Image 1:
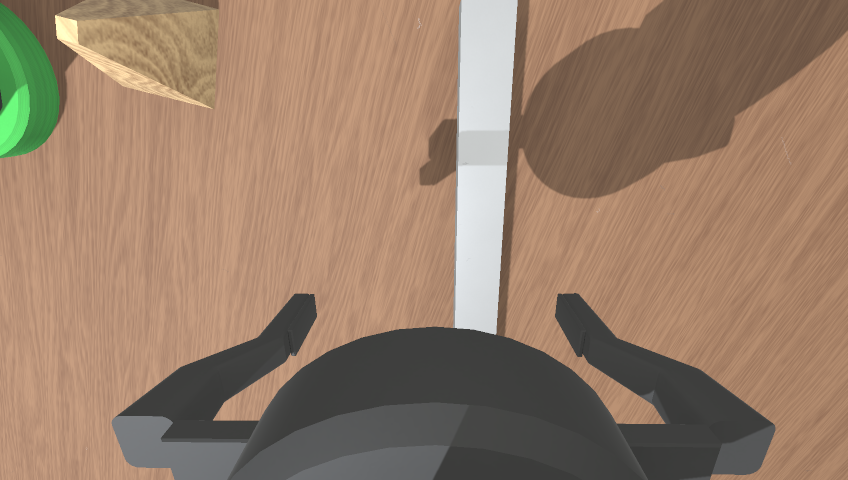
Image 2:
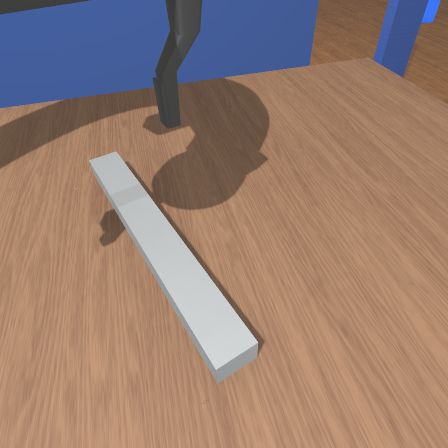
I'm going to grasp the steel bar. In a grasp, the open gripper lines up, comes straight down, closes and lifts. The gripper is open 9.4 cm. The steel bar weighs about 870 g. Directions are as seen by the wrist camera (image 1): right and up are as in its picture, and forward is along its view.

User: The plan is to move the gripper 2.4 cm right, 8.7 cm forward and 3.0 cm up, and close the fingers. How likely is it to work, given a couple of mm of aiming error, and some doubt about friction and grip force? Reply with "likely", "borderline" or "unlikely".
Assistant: likely

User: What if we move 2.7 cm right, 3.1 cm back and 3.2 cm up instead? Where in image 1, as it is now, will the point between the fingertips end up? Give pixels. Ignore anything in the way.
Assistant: (526, 220)

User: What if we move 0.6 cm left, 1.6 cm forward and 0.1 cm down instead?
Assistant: (419, 301)
